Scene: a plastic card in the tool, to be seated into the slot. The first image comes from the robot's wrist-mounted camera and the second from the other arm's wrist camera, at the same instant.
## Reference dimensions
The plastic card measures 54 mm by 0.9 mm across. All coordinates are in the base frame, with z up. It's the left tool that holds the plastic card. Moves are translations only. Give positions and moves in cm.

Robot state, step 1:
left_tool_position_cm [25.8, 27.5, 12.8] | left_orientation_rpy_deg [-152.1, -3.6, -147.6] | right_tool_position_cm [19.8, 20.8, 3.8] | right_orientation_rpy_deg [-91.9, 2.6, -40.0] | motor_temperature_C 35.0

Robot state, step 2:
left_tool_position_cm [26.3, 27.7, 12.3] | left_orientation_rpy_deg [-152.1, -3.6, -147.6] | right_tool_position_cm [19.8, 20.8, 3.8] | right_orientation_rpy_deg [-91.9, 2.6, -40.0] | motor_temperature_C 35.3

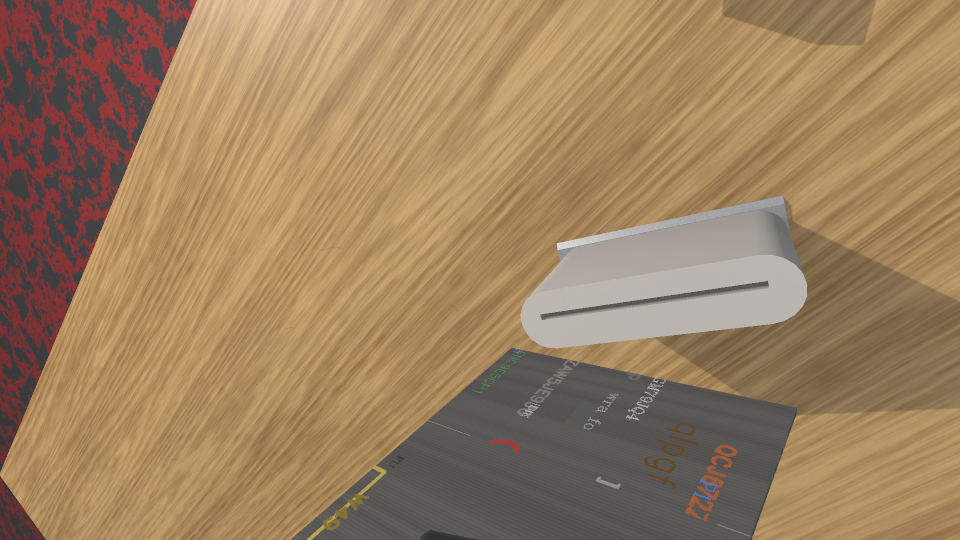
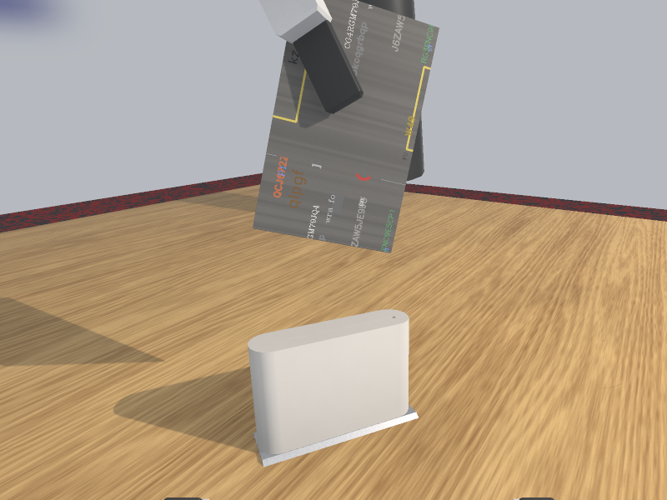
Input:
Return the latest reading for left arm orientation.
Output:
[-152.1, -3.6, -147.6]
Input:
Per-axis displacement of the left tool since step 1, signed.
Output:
[0.5, 0.2, -0.5]
